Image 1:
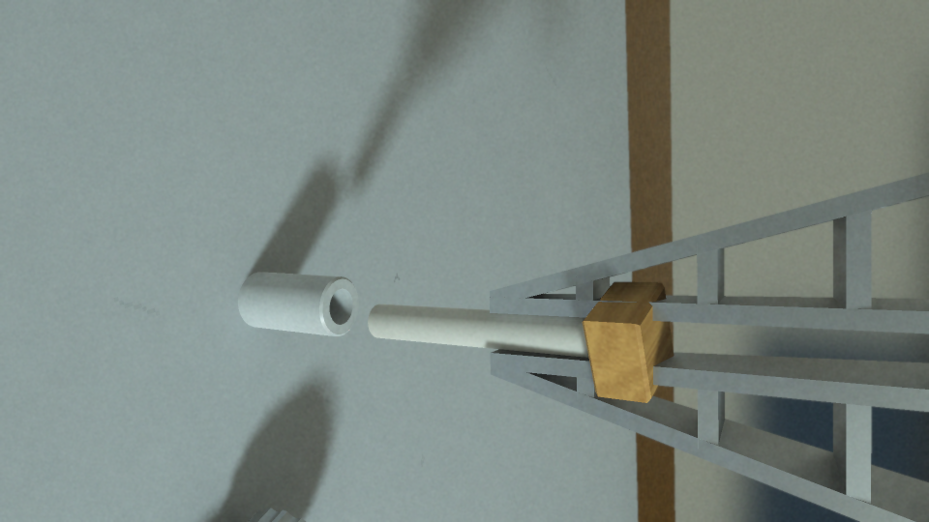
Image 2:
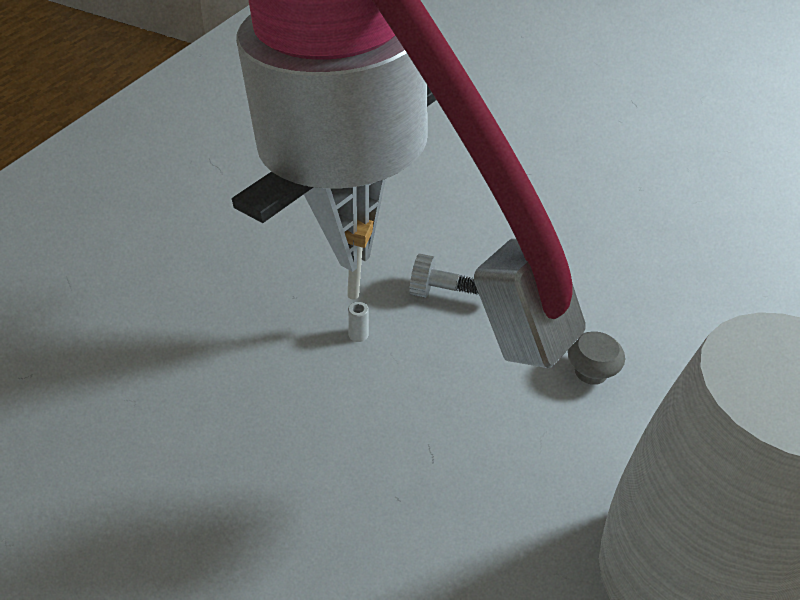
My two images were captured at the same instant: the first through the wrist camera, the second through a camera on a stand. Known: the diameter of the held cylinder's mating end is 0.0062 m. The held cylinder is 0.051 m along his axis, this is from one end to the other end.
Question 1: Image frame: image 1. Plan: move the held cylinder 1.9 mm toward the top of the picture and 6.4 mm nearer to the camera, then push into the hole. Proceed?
No. Swing the held cylinder's back end 6 degrees further from the camera, pivoting on its leading end. Then make that move, and guide it straight in.
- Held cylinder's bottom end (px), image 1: [379, 320]
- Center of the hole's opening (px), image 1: [341, 306]
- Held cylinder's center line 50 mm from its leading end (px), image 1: [648, 340]
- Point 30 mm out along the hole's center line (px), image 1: [492, 319]
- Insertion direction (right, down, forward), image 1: [-0.87, -0.03, 0.49]
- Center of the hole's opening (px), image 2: [358, 308]
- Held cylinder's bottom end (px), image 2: [353, 294]
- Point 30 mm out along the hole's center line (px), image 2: [357, 266]
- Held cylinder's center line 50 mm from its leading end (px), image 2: [357, 227]
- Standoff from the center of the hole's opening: 4.0 mm
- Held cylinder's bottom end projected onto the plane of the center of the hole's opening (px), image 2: [353, 300]
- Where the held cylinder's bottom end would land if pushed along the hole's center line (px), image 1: [362, 319]
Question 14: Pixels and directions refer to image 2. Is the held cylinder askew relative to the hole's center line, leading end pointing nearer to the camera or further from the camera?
Further
